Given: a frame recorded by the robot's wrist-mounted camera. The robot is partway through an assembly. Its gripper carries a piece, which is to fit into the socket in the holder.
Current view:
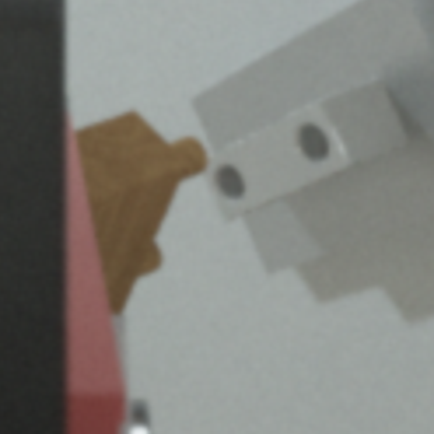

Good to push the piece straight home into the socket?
No. Roll the piece 29° clockwise, as seen from its back end. Then guide it straight in.

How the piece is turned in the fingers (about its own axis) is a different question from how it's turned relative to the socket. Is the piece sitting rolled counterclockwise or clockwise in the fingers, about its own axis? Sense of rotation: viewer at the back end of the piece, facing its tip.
clockwise

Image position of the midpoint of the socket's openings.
[268, 165]

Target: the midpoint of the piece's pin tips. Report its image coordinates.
[173, 205]

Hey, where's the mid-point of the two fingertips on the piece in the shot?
[37, 251]

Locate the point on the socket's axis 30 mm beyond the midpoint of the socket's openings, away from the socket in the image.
[134, 220]

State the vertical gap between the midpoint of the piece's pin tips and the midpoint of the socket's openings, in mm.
21.9 mm

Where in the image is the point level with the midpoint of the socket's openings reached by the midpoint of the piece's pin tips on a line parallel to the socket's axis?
[268, 165]

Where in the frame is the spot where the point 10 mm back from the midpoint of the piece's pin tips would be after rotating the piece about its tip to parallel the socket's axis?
[125, 225]
